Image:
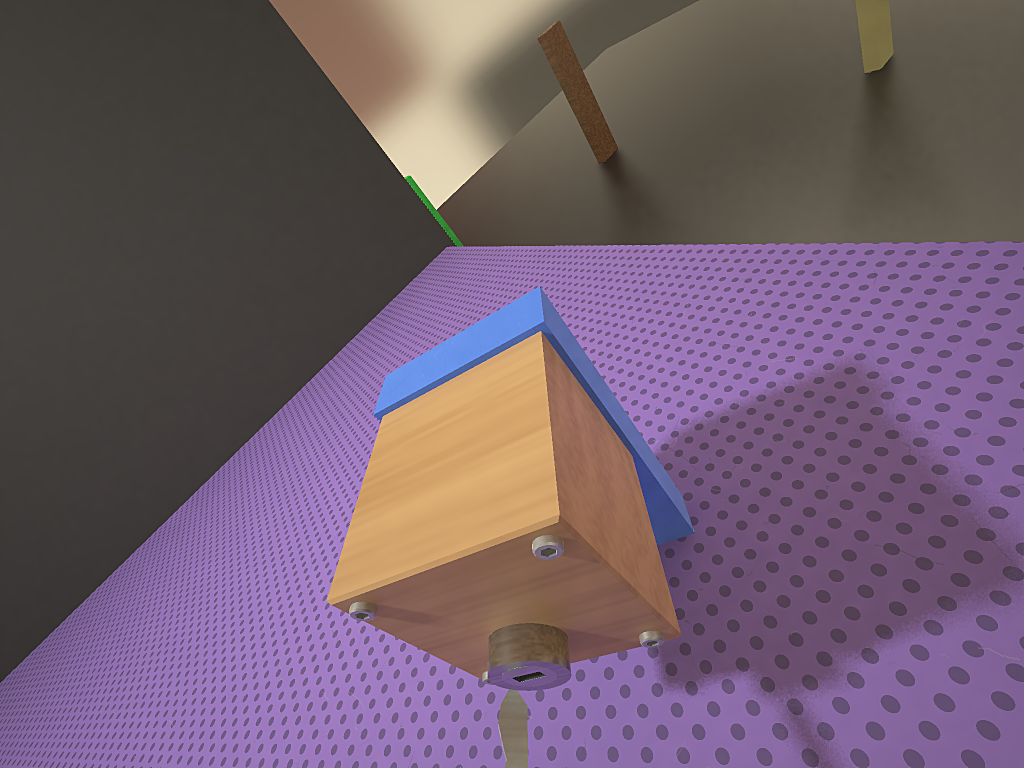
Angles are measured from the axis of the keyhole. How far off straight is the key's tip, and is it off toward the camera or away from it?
8°, away from the camera
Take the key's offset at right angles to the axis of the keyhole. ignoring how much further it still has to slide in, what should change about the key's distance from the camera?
make it closer
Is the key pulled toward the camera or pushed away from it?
pushed
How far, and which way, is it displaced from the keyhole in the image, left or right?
3.7 mm left
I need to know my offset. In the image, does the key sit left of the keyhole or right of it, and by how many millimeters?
Left of it, 3.7 mm
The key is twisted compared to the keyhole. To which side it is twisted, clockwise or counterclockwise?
Clockwise
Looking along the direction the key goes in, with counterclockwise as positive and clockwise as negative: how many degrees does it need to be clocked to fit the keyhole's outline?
33°
